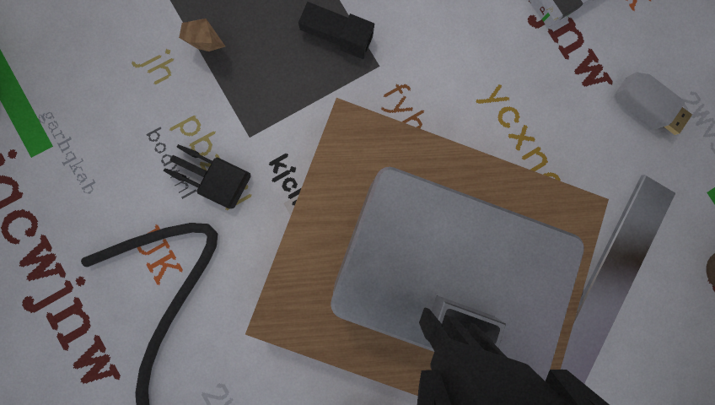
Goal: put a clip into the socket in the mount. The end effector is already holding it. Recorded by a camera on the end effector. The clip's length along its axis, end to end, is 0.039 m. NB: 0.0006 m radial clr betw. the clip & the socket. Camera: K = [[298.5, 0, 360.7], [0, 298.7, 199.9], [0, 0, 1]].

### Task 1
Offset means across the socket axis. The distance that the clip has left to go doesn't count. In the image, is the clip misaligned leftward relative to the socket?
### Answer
Yes
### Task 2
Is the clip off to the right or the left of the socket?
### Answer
It's off to the left.
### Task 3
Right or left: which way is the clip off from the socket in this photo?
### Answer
It's off to the left.
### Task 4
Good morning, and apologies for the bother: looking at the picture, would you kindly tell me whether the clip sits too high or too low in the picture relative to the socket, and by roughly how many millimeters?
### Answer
Too high, by 4.9 mm
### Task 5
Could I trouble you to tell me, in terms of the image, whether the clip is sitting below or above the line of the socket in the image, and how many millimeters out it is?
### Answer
Above, 4.9 mm
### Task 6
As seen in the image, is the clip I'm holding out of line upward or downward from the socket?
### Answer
upward
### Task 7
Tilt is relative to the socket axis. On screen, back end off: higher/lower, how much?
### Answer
Lower, 6°
